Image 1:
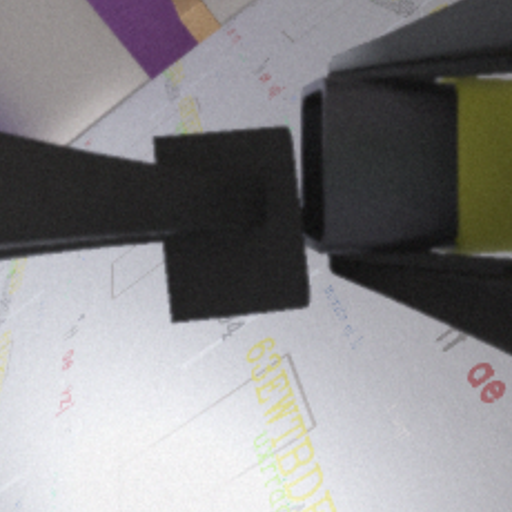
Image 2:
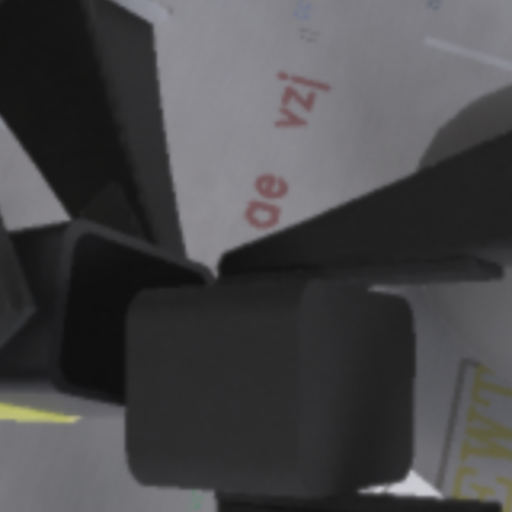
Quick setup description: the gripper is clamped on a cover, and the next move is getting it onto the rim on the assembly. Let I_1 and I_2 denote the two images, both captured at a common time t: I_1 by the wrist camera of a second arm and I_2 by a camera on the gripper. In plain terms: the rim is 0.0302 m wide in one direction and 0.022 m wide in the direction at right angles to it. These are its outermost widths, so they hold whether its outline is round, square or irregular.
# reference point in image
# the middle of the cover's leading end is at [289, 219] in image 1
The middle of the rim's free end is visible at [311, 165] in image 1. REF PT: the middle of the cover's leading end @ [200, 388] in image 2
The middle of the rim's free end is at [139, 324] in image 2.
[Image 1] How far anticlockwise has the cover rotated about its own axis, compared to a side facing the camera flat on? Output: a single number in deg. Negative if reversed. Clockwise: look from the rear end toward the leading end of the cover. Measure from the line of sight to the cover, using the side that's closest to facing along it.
+3
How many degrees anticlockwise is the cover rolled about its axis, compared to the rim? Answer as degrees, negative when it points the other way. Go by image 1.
+9
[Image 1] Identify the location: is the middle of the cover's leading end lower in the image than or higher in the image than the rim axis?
Lower
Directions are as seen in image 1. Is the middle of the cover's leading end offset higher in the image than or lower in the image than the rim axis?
Lower
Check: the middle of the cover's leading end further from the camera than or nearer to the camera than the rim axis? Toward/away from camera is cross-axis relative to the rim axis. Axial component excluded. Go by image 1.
Further
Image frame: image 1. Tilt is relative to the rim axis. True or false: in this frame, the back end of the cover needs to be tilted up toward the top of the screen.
True
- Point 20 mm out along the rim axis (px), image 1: [200, 165]
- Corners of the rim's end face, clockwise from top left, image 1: [300, 88], [325, 74], [325, 256], [300, 242]
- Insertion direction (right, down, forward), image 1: [0.98, 0.00, 0.18]
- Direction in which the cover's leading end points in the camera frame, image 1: [0.98, -0.09, 0.19]
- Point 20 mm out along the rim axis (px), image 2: [264, 319]
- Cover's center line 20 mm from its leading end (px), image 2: [332, 388]
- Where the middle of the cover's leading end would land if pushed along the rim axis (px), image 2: [184, 388]
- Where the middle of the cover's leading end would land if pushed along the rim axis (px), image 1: [304, 219]
